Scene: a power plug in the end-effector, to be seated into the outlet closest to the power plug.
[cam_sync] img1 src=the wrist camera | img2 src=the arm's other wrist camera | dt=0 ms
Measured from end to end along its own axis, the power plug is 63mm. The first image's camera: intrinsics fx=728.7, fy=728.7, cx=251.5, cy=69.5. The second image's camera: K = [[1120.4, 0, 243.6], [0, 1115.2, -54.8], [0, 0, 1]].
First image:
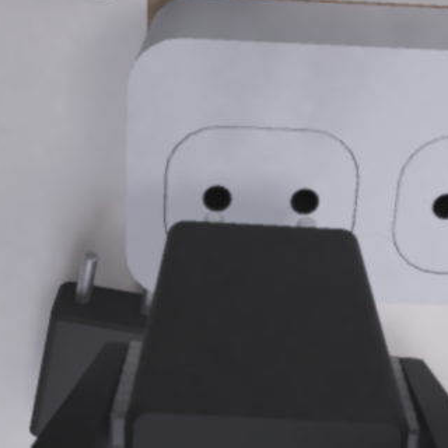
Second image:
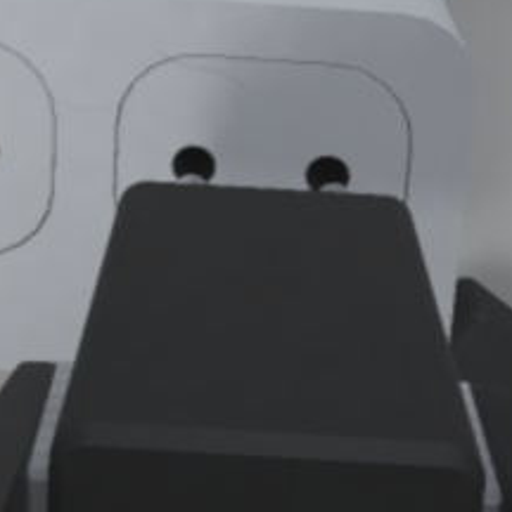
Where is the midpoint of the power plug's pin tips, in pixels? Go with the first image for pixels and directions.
(260,222)

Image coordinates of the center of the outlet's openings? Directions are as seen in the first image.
(261,200)

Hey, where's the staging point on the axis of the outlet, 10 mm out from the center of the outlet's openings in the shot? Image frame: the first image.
(263,222)

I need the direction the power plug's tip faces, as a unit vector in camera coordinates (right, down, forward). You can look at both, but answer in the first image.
[0.00, -0.28, 0.96]

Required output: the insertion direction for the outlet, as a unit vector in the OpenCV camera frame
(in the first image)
[-0.04, -0.28, 0.96]

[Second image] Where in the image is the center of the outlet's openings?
(260,171)

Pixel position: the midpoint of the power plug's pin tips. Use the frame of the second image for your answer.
(262,192)

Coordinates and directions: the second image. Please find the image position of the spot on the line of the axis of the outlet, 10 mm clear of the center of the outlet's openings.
(257,202)

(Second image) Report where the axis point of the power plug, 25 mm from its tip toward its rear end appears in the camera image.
(262,289)

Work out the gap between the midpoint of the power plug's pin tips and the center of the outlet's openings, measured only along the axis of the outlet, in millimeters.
8.6

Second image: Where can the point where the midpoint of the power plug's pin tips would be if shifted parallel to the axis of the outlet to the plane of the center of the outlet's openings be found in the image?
(264,166)

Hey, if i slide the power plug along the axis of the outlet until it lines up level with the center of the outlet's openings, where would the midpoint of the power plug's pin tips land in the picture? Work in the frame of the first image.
(258,203)

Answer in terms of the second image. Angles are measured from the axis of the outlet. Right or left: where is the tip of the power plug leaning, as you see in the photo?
left

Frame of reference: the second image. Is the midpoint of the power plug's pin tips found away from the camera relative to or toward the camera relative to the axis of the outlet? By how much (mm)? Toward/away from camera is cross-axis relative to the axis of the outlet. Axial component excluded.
0.8 mm toward

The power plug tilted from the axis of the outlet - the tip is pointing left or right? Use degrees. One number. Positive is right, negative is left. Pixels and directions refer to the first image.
2
